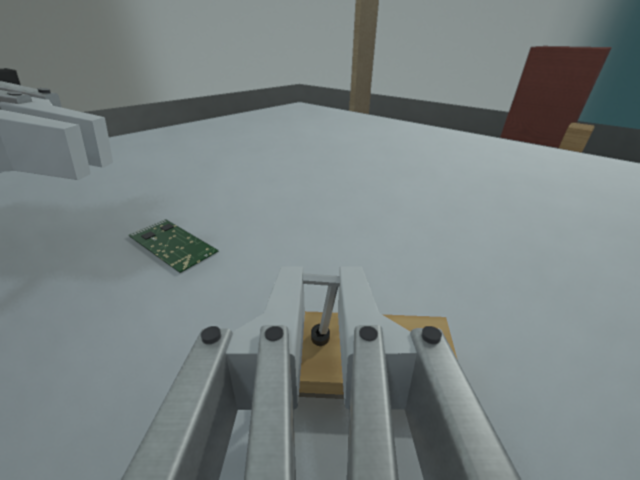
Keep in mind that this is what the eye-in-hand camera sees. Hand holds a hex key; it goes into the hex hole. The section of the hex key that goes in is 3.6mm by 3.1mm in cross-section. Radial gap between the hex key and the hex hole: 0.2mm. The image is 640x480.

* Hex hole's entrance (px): (320, 332)
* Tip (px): (323, 330)
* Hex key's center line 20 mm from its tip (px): (330, 300)
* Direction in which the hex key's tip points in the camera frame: [-0.12, 0.75, 0.65]
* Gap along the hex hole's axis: 0.002 m
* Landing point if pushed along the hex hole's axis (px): (323, 333)
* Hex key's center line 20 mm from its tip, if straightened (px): (323, 303)
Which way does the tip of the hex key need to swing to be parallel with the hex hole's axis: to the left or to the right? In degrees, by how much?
7° right
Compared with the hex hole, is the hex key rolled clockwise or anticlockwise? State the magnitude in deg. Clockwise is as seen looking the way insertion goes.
Unclear from this view: probably between 19° clockwise and 10° anticlockwise. I'd look again from closer, or from another side.
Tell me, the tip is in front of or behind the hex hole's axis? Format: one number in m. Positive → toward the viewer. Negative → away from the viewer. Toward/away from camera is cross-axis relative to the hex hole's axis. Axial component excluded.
0.000
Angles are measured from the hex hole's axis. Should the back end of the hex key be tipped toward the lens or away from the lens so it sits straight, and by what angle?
Toward the lens, 5°
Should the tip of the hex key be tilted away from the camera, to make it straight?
Yes
